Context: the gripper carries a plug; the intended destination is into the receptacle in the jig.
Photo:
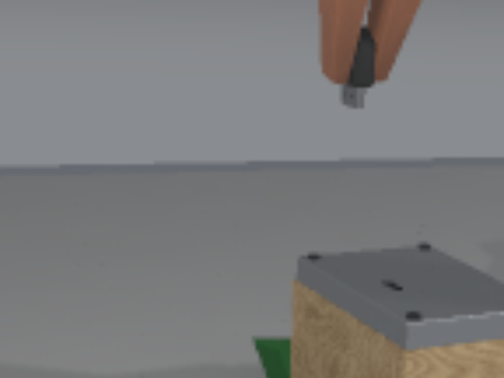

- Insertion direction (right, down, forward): [-0.04, 0.99, 0.16]

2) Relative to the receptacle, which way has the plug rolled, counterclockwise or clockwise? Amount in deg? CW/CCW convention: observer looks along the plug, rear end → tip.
Can't tell exactly from this view: probably between 33.0 degrees clockwise and 13.0 degrees counterclockwise. A closer look or another angle would help.
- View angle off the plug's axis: 80.9 degrees
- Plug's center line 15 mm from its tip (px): [355, 68]
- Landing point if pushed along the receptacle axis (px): [347, 298]

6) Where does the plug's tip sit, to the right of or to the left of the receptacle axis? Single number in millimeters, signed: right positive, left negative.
-18.2

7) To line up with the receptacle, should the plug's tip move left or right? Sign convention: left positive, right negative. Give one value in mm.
-18.2

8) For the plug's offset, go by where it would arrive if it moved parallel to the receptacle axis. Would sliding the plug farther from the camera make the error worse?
No
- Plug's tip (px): [353, 106]
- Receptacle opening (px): [392, 285]
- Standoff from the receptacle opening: 77.8 mm
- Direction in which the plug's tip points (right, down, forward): [-0.05, 0.99, 0.15]
